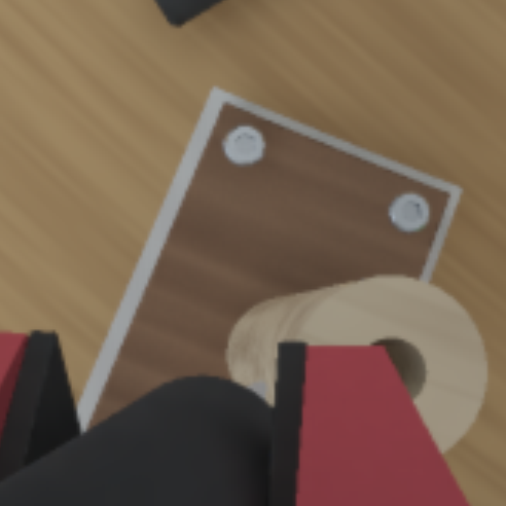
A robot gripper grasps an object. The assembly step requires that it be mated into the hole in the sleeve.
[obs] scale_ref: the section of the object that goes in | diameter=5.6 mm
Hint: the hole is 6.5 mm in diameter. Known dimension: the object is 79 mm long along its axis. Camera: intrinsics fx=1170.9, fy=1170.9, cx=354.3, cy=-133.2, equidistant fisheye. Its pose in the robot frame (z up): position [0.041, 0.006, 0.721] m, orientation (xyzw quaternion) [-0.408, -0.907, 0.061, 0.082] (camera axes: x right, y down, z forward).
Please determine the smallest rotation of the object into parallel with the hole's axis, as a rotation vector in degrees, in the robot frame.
[-6, -9, -2]
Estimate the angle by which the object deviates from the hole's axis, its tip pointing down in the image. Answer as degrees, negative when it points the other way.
-4
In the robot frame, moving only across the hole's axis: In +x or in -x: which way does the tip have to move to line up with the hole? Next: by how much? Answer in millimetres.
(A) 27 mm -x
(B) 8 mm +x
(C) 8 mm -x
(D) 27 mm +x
C
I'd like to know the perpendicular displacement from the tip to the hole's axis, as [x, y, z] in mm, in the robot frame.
[-8.3, 8.3, -1.2]
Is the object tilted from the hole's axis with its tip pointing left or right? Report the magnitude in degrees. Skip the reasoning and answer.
11° right
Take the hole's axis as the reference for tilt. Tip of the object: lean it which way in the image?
Left
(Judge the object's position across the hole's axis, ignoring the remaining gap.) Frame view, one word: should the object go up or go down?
up
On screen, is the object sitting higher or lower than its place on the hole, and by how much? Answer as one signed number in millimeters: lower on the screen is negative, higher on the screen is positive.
-1 mm
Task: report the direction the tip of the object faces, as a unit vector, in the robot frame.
[0.05, 0.17, -0.98]
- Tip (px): (260, 386)
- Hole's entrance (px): (391, 373)
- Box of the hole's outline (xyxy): [355, 337, 426, 408]
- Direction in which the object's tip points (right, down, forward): [0.00, 0.33, 0.94]
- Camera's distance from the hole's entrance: 10.8 cm
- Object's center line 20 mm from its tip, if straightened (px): (290, 400)
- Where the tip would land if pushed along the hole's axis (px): (260, 386)
